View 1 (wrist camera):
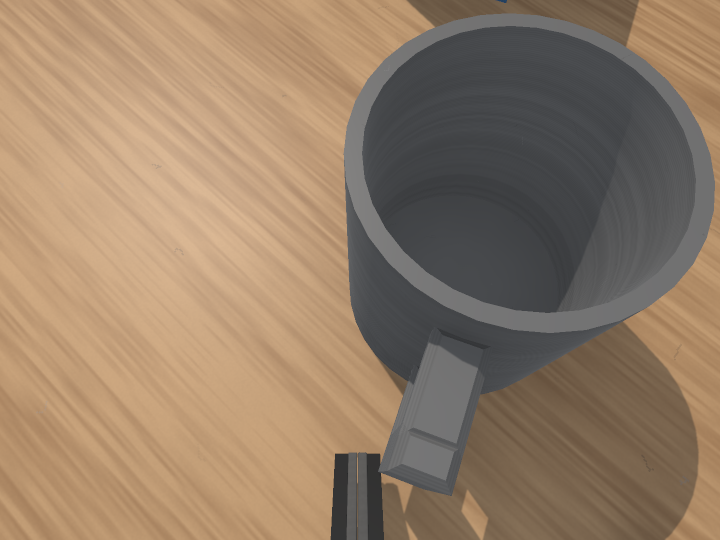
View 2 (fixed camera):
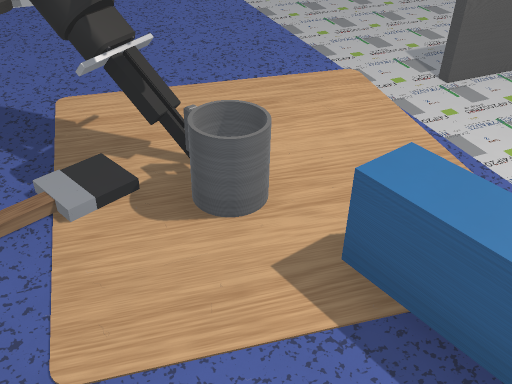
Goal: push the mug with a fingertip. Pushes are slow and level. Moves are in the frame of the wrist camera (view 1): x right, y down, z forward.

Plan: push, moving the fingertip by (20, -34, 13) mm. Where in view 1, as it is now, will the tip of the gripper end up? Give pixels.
(423, 344)

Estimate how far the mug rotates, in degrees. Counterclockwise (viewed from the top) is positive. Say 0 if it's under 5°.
0

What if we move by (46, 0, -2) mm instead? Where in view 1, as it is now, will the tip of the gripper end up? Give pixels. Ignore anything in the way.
(526, 476)

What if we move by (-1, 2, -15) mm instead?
(351, 505)
